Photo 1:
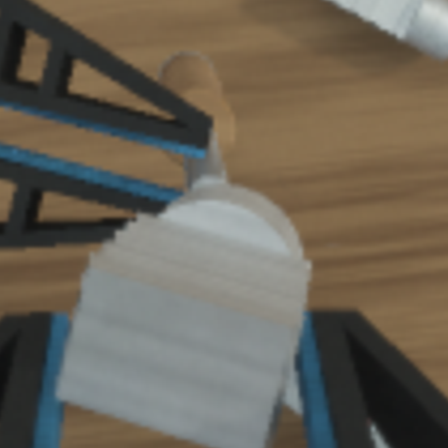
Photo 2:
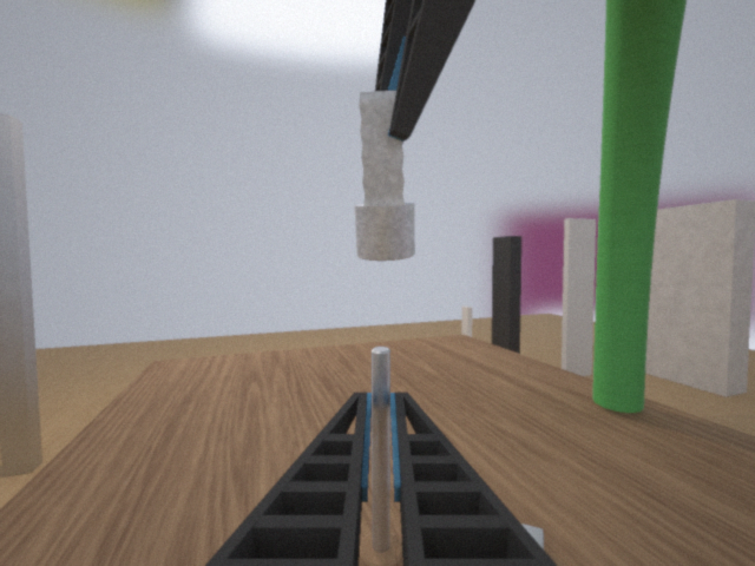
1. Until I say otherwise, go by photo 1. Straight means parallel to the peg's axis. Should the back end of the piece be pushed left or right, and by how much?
Right, 7.9°
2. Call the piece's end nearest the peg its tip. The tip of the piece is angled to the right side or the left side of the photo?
It is angled to the right side.
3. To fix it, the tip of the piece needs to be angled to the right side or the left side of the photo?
It needs to be angled to the left side.
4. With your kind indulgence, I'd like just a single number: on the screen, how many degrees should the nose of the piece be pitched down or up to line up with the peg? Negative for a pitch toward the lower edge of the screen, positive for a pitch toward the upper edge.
+3.9°
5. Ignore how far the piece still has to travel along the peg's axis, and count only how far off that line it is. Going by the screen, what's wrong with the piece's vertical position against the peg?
It's low
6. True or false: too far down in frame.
True
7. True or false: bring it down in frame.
False
